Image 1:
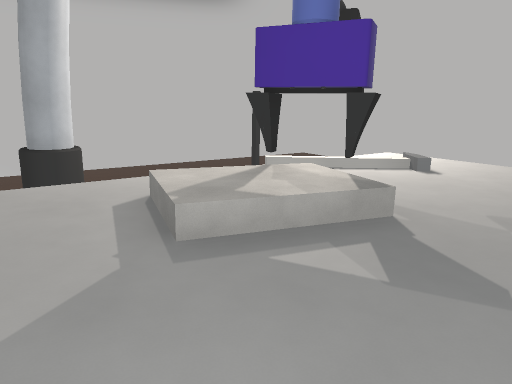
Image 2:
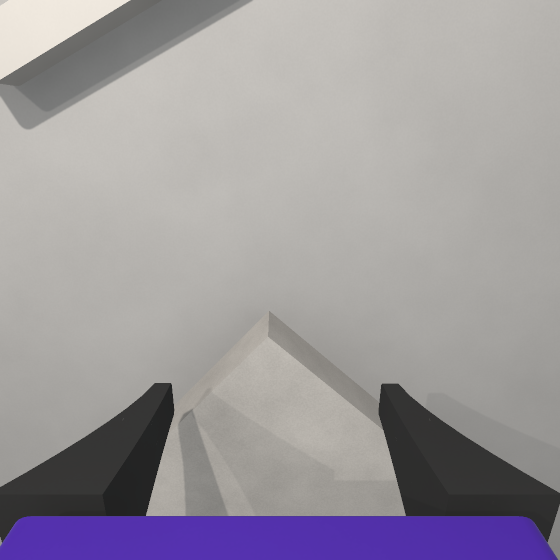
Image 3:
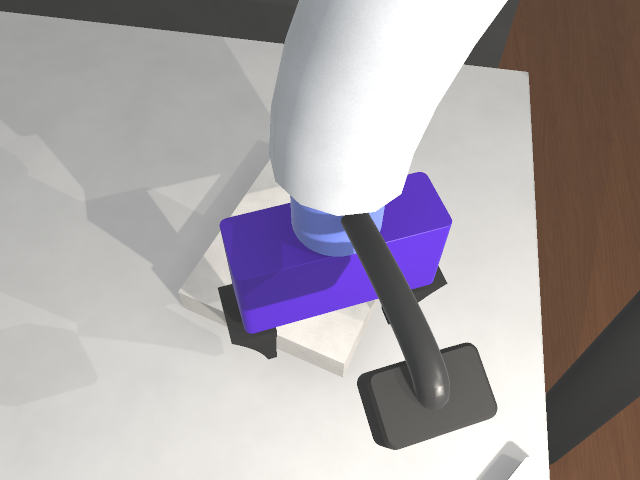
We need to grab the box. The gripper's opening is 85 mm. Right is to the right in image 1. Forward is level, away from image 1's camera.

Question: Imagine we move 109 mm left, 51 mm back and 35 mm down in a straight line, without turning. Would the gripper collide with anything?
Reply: Yes
